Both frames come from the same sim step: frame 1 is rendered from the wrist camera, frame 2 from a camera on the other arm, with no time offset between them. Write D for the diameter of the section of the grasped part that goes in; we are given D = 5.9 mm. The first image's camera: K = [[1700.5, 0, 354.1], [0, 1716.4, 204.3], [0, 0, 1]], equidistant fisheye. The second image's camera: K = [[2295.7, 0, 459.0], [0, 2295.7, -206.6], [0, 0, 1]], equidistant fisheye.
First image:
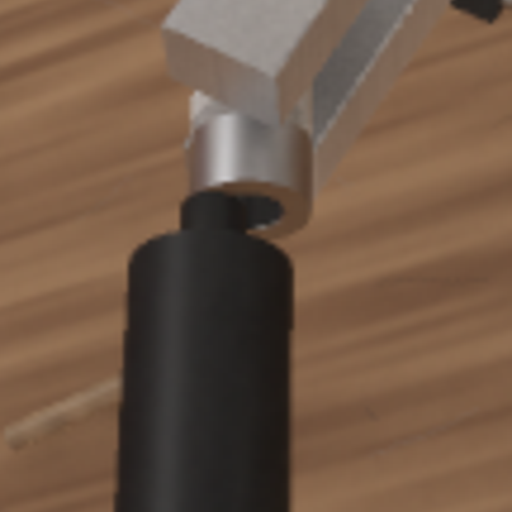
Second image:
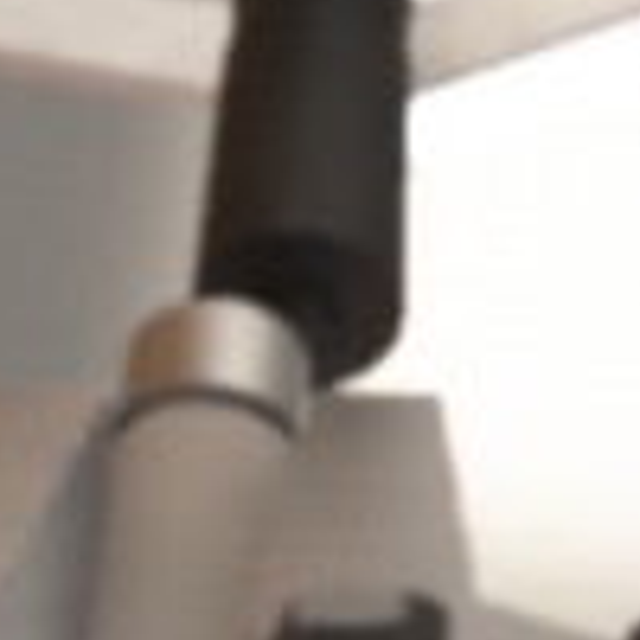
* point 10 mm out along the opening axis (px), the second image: (228, 262)
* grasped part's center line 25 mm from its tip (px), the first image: (203, 472)
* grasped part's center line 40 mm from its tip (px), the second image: (320, 17)
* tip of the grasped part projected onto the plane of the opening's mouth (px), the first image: (214, 187)
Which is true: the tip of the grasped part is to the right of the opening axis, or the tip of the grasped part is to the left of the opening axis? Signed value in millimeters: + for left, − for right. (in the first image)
3.3
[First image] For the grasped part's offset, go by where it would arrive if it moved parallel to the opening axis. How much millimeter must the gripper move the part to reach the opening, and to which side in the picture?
3.3 mm to the right
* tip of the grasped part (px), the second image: (293, 378)
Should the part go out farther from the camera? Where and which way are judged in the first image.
Yes
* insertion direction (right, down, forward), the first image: [0.00, -0.87, 0.49]
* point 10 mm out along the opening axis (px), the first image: (246, 310)
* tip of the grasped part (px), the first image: (213, 206)
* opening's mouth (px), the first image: (249, 212)
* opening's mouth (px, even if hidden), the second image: (217, 367)
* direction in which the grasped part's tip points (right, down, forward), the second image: [0.01, 0.50, -0.87]
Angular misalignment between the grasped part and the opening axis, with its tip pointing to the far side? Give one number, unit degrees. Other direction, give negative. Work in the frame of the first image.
0
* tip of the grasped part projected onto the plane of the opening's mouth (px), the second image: (292, 400)
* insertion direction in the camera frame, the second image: [0.01, 0.50, -0.87]
